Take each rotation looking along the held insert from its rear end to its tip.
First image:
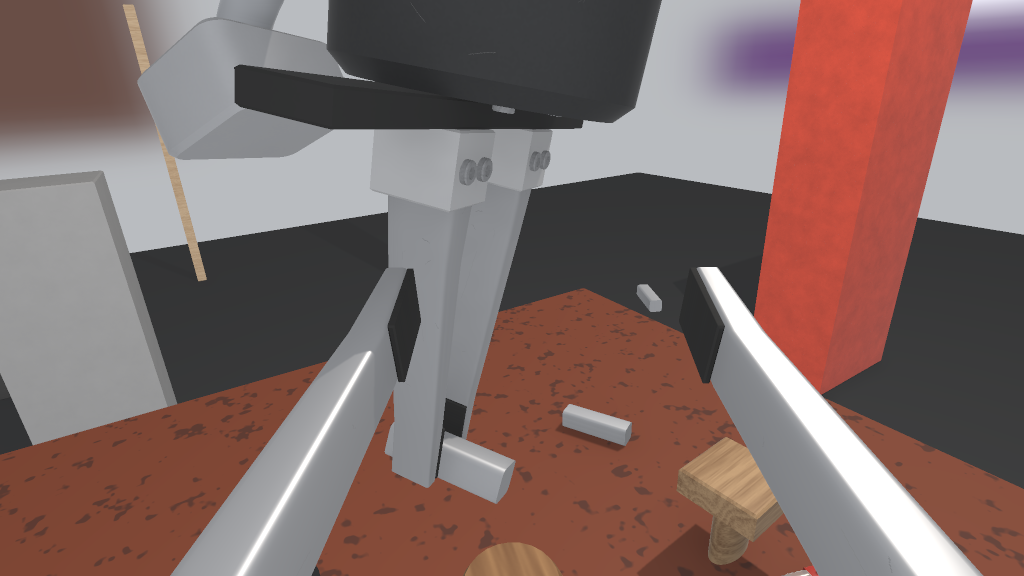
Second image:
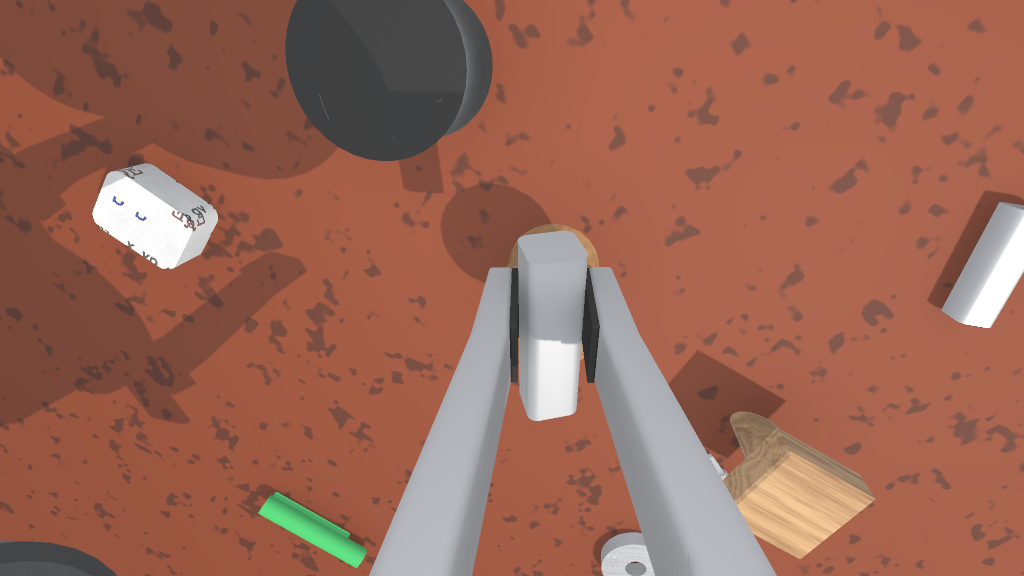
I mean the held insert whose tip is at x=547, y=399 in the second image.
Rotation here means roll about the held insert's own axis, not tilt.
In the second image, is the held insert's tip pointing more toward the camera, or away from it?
Away
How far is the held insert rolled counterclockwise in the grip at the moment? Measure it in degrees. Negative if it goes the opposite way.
14
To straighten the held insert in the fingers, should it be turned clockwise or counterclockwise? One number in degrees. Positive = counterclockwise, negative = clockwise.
-14
